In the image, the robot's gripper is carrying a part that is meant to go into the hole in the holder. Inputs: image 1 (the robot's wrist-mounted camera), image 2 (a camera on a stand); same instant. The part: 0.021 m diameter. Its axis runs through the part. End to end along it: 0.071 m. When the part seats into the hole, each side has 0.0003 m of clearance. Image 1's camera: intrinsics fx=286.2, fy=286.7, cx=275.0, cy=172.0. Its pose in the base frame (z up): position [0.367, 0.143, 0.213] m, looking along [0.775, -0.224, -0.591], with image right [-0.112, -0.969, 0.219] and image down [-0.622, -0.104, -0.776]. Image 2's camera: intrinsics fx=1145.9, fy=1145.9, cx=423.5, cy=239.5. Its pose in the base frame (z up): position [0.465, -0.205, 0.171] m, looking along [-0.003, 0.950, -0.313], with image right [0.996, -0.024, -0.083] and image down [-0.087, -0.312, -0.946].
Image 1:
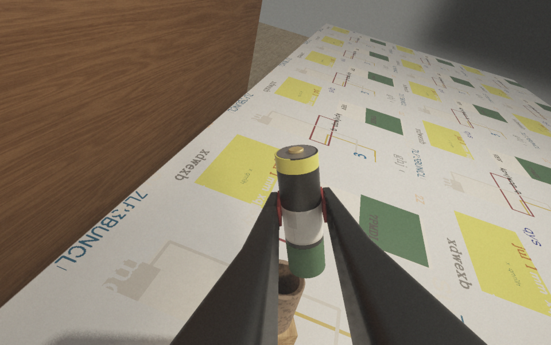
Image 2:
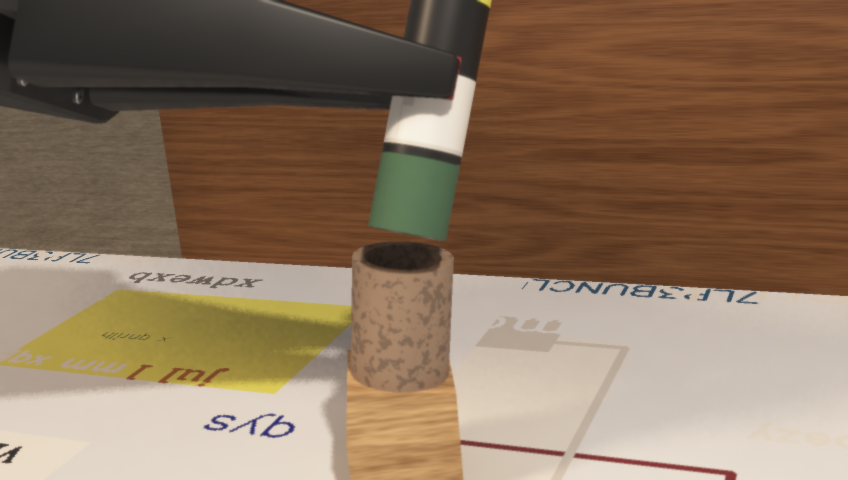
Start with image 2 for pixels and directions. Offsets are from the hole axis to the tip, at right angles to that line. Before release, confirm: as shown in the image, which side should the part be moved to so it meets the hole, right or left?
Left
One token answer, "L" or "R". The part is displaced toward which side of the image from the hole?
R
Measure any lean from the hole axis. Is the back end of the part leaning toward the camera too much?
No
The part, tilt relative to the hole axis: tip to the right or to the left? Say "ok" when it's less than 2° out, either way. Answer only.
left
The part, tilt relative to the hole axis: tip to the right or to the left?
left
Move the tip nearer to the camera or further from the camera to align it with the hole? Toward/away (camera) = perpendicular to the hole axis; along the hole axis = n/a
further
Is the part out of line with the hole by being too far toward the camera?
Yes
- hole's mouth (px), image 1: (281, 278)
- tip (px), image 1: (307, 265)
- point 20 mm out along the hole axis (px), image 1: (289, 254)
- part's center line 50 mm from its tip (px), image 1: (299, 188)
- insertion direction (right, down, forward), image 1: [-0.20, 0.84, 0.50]
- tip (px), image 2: (406, 234)
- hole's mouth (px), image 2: (403, 257)
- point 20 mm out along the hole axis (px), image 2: (405, 187)
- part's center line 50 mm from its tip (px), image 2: (442, 48)
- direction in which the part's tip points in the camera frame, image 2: [-0.19, 0.98, 0.00]
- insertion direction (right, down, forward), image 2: [-0.03, 0.95, 0.31]
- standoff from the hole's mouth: 10.7 mm
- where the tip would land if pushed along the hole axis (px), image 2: (405, 272)
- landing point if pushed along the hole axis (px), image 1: (302, 277)
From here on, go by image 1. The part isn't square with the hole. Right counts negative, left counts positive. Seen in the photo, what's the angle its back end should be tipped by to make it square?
-20°
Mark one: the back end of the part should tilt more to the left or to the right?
right
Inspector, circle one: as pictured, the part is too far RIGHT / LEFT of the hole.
Right
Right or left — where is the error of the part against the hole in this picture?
Right
